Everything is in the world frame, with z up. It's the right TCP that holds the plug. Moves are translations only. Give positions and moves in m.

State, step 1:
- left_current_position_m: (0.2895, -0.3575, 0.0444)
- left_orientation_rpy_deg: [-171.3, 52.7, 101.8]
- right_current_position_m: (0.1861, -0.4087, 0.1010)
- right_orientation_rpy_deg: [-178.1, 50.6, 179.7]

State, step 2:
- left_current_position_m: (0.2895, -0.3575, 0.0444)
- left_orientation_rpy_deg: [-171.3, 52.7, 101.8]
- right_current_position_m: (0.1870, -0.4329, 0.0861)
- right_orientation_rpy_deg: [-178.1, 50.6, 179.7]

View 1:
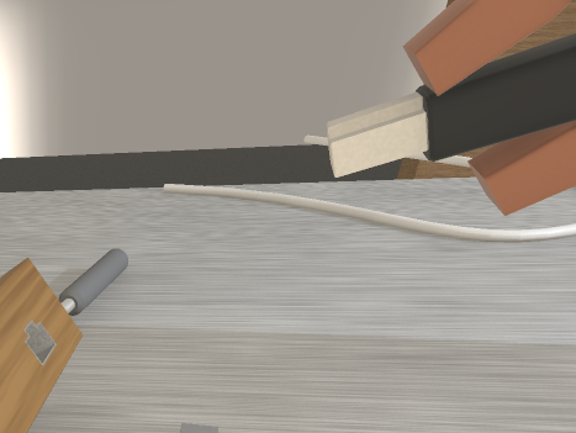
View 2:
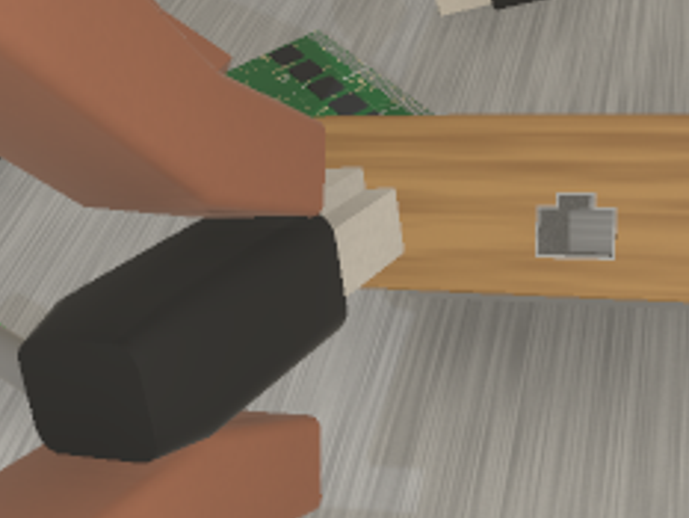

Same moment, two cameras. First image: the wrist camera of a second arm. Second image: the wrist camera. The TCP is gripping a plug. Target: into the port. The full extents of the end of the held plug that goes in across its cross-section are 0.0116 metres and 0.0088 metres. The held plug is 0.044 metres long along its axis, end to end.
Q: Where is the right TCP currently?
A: (0.1870, -0.4329, 0.0861)

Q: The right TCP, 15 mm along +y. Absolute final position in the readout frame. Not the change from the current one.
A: (0.1870, -0.4179, 0.0861)
